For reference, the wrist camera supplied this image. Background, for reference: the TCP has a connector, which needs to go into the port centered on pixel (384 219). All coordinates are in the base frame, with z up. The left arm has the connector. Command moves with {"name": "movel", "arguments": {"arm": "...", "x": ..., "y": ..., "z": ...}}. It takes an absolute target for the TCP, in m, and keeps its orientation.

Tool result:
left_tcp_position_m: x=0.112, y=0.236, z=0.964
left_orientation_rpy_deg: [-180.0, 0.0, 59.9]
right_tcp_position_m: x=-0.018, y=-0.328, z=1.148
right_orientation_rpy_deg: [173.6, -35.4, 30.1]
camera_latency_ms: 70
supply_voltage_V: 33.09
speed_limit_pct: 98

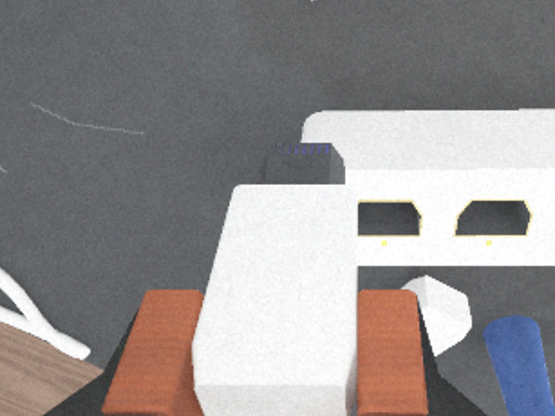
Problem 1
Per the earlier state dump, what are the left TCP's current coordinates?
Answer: x=0.112, y=0.236, z=0.964

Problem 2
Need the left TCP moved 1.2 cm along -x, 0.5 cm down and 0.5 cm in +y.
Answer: {"name": "movel", "arguments": {"arm": "left", "x": 0.100, "y": 0.241, "z": 0.959}}

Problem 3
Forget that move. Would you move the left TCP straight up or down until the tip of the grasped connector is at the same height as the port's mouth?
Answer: {"name": "movel", "arguments": {"arm": "left", "x": 0.112, "y": 0.236, "z": 0.958}}

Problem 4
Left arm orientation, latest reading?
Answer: [-180.0, 0.0, 59.9]
